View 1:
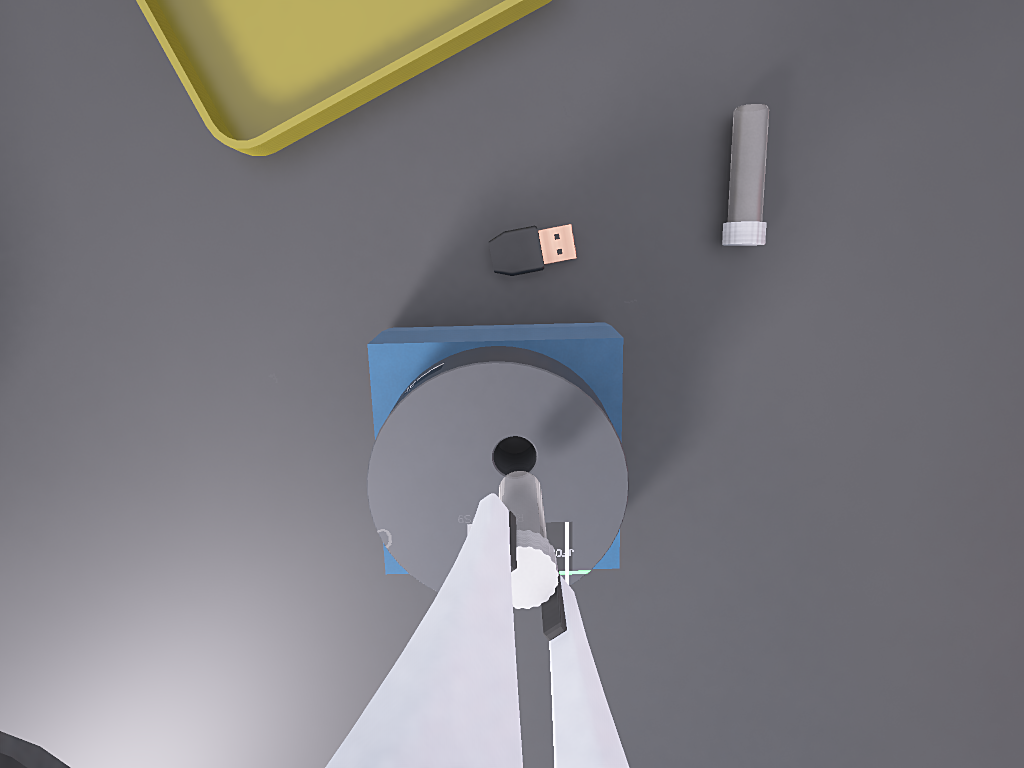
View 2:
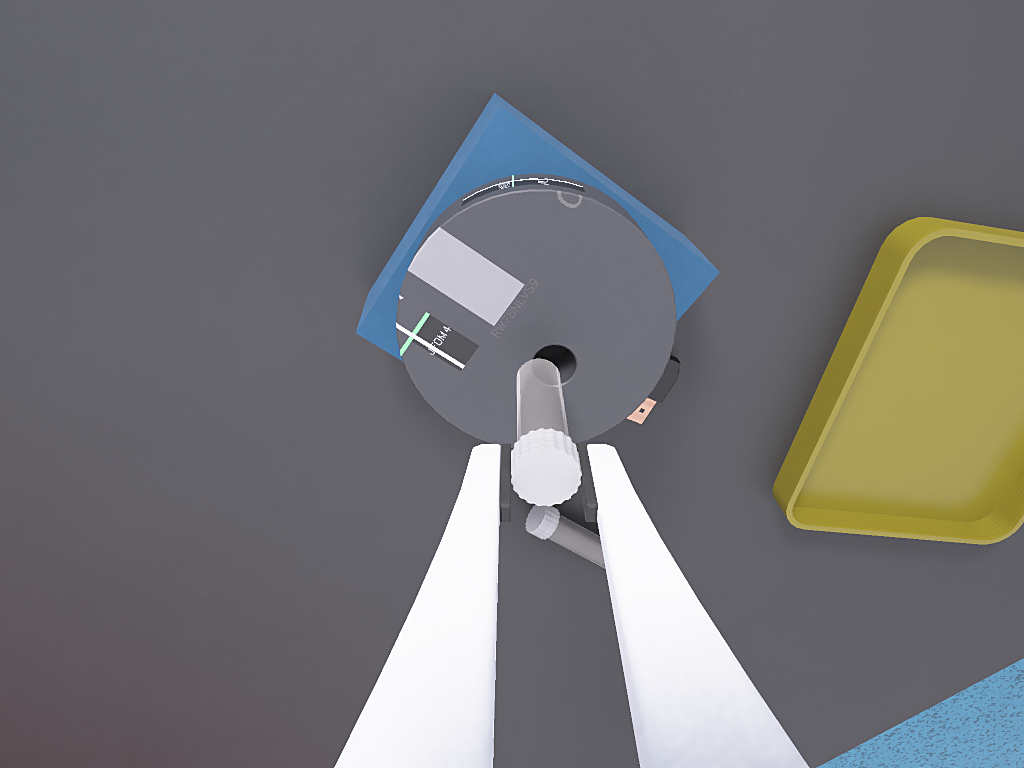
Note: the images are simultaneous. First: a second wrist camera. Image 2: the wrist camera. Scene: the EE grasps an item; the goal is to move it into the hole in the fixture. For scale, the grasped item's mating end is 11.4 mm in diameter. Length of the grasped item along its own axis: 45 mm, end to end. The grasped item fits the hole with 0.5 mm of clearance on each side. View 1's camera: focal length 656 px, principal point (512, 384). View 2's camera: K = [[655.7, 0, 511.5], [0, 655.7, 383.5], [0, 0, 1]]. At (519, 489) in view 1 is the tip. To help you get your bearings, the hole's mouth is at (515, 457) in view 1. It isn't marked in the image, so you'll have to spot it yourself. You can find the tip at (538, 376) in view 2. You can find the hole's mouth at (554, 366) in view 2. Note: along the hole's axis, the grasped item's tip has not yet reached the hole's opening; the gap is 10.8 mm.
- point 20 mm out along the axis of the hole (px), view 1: (515, 484)
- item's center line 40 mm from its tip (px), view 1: (523, 564)
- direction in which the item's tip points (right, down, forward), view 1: [-0.01, -0.24, 0.97]
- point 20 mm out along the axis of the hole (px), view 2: (558, 400)
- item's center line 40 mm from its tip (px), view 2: (545, 462)
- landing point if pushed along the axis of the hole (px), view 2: (536, 359)
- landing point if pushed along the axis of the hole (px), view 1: (519, 474)
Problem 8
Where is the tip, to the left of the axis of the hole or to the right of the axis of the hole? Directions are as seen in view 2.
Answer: left
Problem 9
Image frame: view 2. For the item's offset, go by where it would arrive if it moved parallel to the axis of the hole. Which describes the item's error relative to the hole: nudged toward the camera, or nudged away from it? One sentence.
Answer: It's nudged toward the camera.
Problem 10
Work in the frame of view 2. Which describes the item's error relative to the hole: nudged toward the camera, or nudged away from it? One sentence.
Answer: It's nudged toward the camera.
